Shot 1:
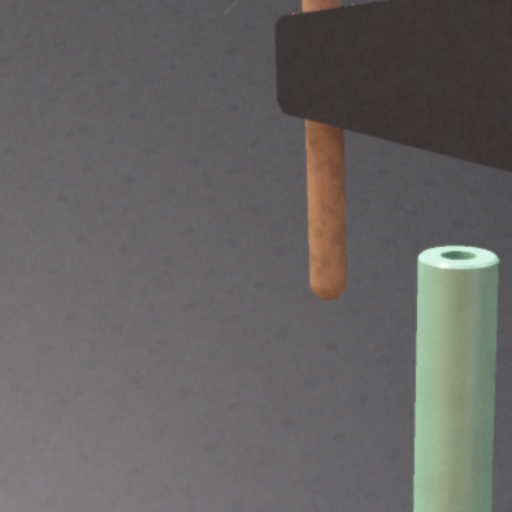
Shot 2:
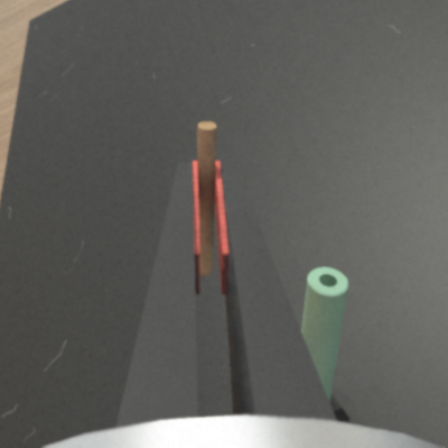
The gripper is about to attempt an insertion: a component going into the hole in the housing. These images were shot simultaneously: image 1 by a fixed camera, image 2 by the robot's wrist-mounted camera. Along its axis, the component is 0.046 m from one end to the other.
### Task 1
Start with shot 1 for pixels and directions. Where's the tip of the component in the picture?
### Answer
x=329, y=299
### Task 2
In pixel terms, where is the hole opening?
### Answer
x=458, y=255
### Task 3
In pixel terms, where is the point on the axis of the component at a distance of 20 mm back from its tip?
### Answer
x=324, y=134
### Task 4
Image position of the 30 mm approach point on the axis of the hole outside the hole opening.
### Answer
x=463, y=39
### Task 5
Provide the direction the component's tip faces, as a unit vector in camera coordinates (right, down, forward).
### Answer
[0.03, 0.98, 0.20]
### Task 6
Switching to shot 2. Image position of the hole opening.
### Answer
x=328, y=280
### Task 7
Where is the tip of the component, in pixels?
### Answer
x=204, y=273
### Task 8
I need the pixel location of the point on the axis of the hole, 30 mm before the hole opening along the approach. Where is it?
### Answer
x=340, y=190
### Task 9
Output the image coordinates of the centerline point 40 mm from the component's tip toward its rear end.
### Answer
x=206, y=145
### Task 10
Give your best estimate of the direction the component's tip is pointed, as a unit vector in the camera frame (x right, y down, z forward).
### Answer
[0.00, 0.90, 0.43]
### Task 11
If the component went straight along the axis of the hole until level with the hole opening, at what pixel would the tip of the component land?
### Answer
x=204, y=279
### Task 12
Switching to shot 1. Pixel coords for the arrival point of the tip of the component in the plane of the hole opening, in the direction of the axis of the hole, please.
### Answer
x=329, y=315
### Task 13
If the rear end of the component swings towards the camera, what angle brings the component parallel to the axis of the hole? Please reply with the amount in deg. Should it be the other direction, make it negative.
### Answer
1
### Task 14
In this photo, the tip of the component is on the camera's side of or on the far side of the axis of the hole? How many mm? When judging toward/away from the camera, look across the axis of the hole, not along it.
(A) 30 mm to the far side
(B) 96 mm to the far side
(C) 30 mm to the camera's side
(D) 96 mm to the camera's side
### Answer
C
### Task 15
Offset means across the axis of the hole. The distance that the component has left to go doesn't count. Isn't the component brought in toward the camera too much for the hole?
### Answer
Yes
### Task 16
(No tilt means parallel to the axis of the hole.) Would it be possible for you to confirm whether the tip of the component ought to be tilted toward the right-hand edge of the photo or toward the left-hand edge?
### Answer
It ought to be tilted toward the left-hand edge.
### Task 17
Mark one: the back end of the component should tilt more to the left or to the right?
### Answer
right
